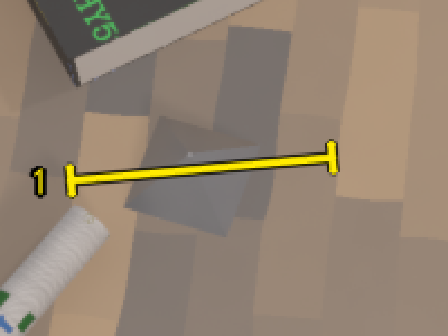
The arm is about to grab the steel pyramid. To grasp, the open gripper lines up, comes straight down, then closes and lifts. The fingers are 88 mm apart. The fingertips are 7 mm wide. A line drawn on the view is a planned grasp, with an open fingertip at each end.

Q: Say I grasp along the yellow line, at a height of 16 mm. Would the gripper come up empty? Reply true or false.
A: true
